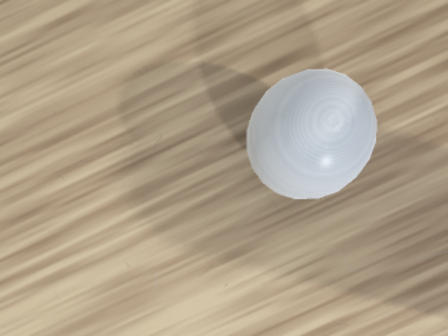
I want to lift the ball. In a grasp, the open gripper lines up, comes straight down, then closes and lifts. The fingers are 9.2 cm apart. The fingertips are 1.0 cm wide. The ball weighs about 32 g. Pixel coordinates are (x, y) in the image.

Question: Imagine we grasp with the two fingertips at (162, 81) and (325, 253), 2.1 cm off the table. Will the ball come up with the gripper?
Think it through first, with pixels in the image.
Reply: Way in: clear.
The fingers overlap it by 1.4 cm from their tips.
They only catch its edge, so the first finger pushes it aside.
Answer: No
